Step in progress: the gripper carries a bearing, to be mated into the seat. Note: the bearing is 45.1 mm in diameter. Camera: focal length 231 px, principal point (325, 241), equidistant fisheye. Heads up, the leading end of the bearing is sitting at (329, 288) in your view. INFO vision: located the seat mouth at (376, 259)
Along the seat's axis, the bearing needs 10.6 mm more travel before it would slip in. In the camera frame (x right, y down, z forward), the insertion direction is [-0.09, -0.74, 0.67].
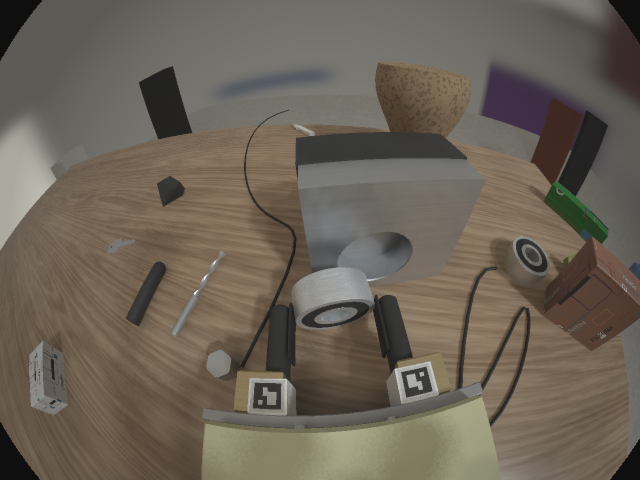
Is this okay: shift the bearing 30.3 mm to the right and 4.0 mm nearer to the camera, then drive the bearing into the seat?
Not yet. Swing the bearing's tail end 4.3° to the left and 5.2° nearer to the camera, pivoting on its leading end. Then make that move, and slide it straight in.
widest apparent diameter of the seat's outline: 76 px
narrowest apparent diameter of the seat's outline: 44 px
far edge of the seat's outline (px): (376, 279)
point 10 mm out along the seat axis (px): (379, 273)
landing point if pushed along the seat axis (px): (327, 273)
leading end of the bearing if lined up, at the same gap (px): (380, 274)
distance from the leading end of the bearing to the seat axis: 30.6 mm
